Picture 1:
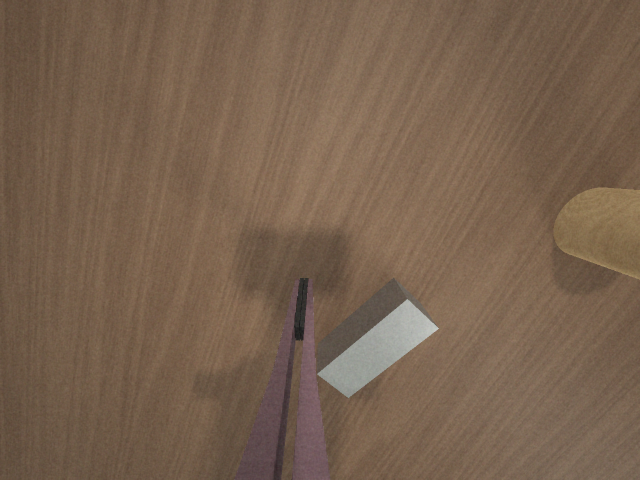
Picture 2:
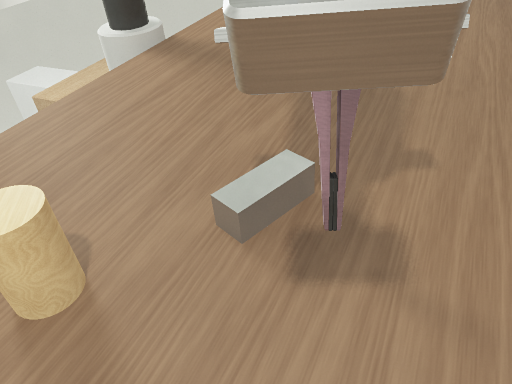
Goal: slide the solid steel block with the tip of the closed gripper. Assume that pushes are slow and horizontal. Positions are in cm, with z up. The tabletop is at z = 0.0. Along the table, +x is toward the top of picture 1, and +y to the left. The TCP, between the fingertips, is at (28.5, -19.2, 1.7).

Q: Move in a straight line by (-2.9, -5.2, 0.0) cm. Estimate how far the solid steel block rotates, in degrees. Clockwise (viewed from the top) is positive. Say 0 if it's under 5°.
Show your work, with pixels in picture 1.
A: The push goes from (304, 284) to (396, 330).
In picture 1, it goes mostly right.
The center of mass is at (371, 336). Projected to the push's height, it's at (372, 341).
The push's line passes above the center of mass.
Pushing right, above the center of mass, turns it clockwise.
Answer: 37
